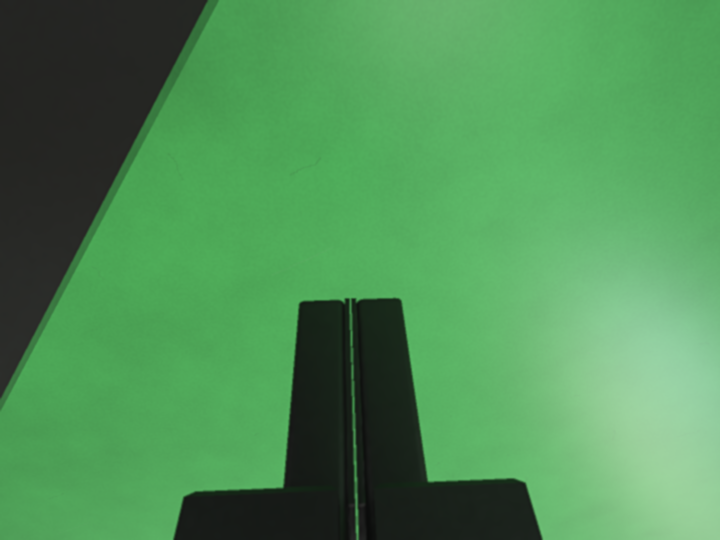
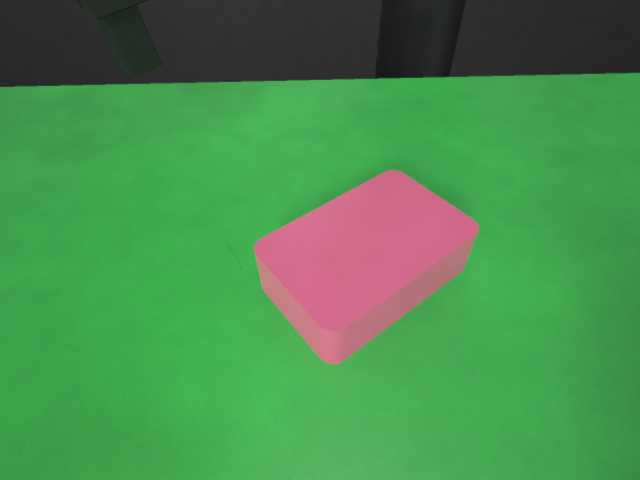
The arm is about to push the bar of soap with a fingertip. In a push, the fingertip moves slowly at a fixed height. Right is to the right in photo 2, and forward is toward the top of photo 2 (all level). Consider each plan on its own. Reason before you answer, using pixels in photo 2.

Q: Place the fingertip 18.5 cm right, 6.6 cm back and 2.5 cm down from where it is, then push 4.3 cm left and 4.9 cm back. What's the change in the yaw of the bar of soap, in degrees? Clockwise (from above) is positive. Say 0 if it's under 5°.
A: Center of mass: (366, 255)
Path: (465, 160) to (395, 227)
The line of the push goes through the center of mass.
That leaves almost no lever to turn it.
Answer: 0

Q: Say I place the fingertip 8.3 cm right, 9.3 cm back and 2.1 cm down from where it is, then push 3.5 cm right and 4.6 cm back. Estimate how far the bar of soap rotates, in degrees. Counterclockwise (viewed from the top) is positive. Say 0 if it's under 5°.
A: Center of mass: (366, 255)
Path: (270, 191) to (347, 263)
Looking along the push, its line passes 1.1 cm right of the center of mass.
Pushing on the right turns it counterclockwise.
Answer: 17

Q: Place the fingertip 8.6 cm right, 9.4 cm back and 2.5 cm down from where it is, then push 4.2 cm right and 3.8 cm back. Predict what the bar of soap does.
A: Center of mass: (366, 255)
Path: (276, 197) to (369, 256)
Looking along the push, its line passes 0.1 cm left of the center of mass.
That leaves almost no lever to turn it.
Answer: It slides along with almost no turn.
